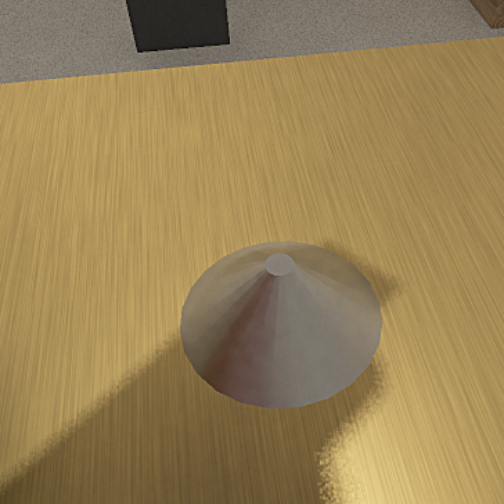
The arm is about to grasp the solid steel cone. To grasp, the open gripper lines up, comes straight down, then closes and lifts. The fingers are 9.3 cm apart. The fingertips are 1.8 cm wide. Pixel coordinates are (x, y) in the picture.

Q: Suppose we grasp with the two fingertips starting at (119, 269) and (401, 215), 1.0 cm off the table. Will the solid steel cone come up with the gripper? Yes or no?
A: No
